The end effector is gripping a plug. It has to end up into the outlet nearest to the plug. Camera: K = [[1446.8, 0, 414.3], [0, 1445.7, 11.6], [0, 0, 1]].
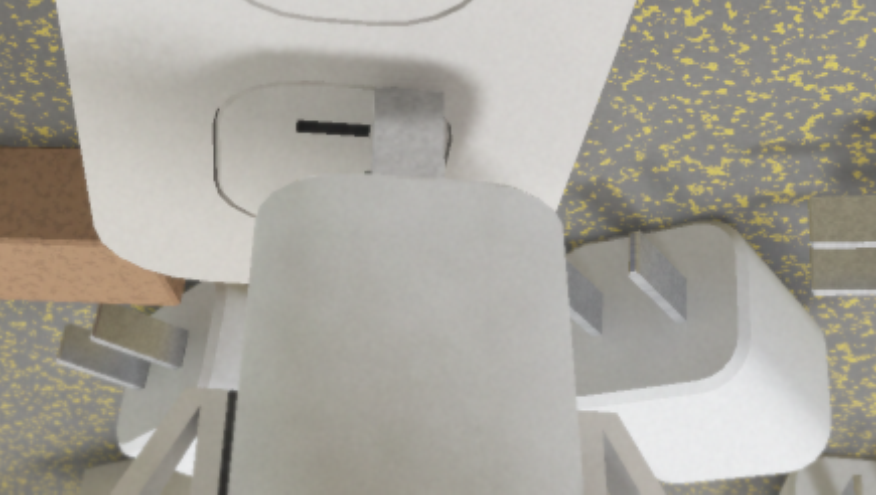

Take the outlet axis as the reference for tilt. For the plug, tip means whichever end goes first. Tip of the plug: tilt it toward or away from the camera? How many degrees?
Toward, 7.4°

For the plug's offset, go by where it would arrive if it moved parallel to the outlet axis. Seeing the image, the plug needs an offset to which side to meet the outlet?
The left

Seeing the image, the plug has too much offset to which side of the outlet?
The right

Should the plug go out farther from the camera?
Yes

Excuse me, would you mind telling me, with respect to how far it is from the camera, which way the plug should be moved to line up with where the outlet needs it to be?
Farther from the camera
